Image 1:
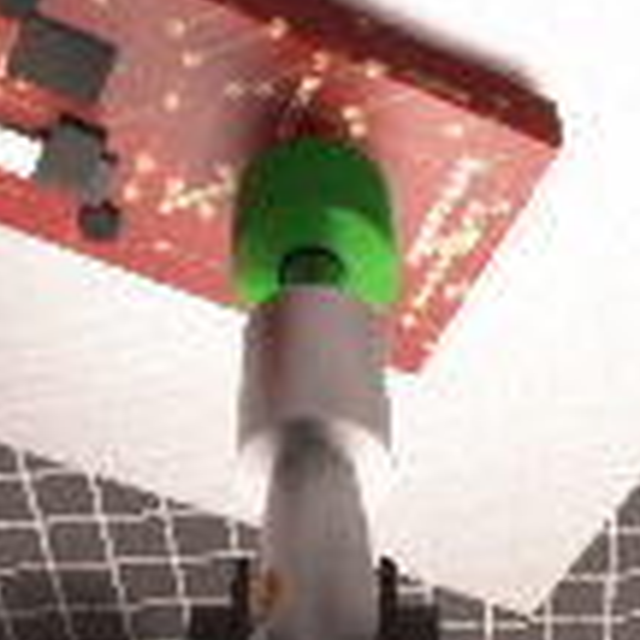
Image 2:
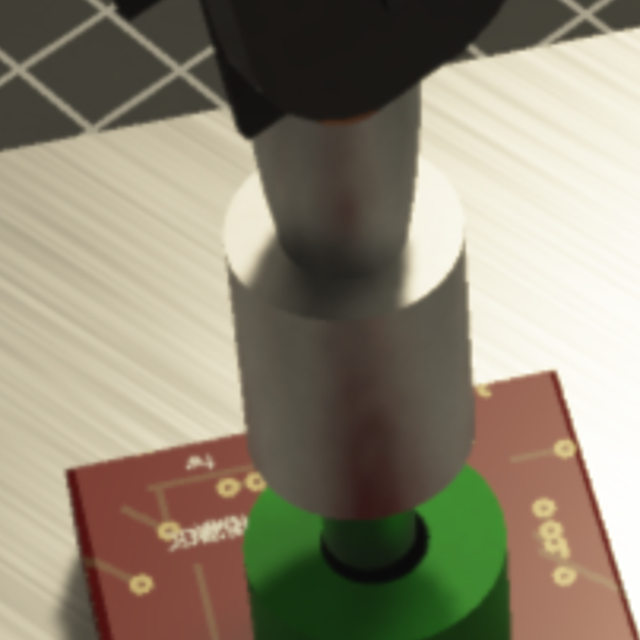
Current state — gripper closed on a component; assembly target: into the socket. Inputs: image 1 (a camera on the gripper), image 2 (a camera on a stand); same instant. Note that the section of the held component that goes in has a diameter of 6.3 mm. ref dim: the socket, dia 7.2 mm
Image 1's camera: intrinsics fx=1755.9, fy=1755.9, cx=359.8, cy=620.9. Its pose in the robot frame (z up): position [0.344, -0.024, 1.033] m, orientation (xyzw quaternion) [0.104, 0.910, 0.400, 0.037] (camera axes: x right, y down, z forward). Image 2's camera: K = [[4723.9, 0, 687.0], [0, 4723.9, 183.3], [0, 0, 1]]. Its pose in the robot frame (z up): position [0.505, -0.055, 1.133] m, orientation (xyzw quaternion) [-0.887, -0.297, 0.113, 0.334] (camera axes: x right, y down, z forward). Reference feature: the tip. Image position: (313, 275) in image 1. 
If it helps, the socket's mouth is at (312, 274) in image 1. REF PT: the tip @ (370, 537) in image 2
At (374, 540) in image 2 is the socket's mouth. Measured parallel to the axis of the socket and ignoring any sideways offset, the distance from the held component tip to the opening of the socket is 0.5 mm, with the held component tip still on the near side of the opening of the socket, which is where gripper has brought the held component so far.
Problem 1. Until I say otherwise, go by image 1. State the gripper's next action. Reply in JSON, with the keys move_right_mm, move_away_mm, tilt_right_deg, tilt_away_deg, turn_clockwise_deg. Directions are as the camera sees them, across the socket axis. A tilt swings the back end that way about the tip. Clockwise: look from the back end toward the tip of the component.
{"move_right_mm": -0.1, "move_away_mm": 0.3, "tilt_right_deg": 0, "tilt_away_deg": 0, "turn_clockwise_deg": 0}
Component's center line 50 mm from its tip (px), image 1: (314, 618)
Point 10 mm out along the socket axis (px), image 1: (312, 332)
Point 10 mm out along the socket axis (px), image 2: (367, 448)
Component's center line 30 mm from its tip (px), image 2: (345, 245)
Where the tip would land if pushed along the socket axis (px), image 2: (370, 541)
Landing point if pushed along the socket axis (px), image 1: (313, 272)
